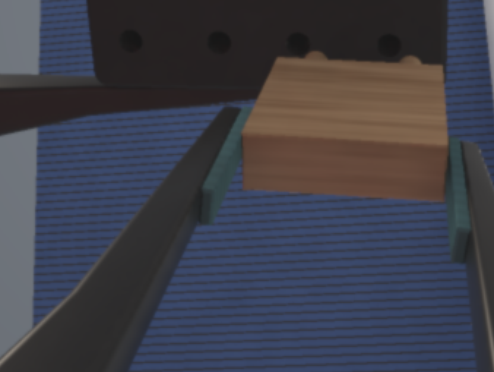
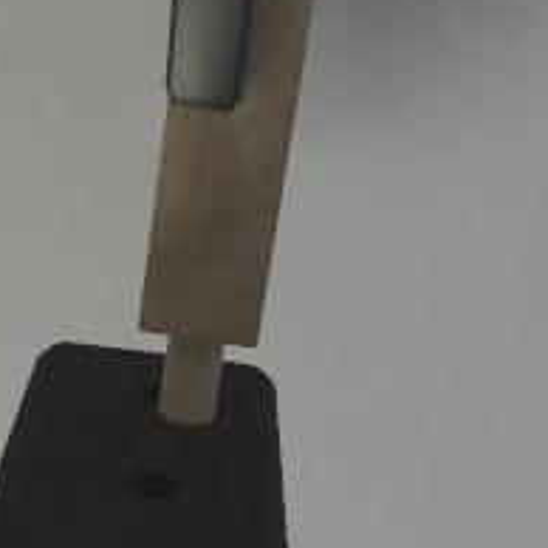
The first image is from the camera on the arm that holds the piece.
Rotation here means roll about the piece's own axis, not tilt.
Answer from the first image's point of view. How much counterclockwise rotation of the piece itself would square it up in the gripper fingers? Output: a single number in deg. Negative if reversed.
-6

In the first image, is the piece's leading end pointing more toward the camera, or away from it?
Away

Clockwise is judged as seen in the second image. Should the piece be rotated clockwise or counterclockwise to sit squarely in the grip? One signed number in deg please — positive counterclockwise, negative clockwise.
-6
